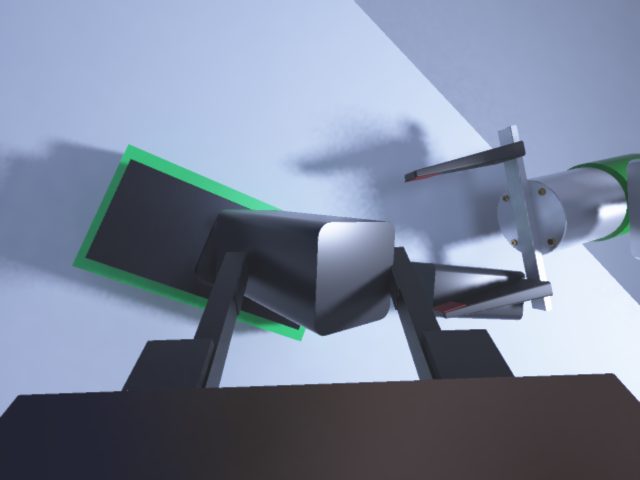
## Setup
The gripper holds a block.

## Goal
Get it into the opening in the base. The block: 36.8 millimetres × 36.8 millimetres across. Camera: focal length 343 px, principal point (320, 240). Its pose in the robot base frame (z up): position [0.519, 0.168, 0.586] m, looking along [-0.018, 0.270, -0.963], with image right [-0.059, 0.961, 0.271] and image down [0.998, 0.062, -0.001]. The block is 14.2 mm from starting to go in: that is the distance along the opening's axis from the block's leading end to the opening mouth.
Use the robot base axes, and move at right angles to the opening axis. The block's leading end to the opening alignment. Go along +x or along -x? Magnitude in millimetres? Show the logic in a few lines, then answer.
Move right ≈ -3.2 mm, along [-0.06, 1.00, 0.00]
Move toward the bottom of the picture ≈ 6.3 mm, along [1.00, 0.06, 0.00]
x: -3.2 × -0.06 + 6.3 × 1.0 = 6.5 mm
Answer: 6.5 mm +x
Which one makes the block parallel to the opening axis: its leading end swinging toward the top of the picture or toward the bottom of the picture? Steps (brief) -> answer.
Leading end at (250, 245)
50 mm back along its center line: (310, 262)
If it were straight, that would be at (261, 247)
The difference has a component of 15.7 px toward the bottom of the picture
At about 2.59 px/mm, that's 15.7 / 2.59 = 6.1 mm
Its back end leans asin(6.1 / 50) = 7° that way, so its leading end points toward the top of the picture
Answer: Down
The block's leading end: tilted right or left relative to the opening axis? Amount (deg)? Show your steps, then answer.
Leading end at (250, 245)
50 mm back along its center line: (310, 262)
If it were straight, that would be at (261, 247)
The difference has a component of 51.5 px right
At about 2.56 px/mm, that's 51.5 / 2.56 = 20.1 mm
Its back end leans asin(20.1 / 50) = 24° that way, so its leading end points left
Answer: 24° left
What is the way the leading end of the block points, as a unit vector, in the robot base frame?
[-0.10, -0.41, -0.91]
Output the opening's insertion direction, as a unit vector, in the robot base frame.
[0.00, 0.00, -1.00]
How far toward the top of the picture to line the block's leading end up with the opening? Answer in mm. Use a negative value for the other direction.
-6.3
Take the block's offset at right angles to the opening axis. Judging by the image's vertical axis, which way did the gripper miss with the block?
Up
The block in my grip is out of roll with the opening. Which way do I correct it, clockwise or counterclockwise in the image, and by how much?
Clockwise, by 23°.
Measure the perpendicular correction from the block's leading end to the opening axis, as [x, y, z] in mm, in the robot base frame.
[6.5, -2.8, 0.0]
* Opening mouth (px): (242, 256)
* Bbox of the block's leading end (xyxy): [216, 209, 282, 285]
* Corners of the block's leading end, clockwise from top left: (216, 209), (282, 210), (280, 276), (216, 285)
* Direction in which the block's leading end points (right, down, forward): [-0.63, -0.12, 0.77]
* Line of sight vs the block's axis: 29°
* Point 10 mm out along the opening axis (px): (244, 257)
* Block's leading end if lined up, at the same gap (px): (244, 258)
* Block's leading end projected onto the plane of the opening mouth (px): (248, 245)
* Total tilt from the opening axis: 25°
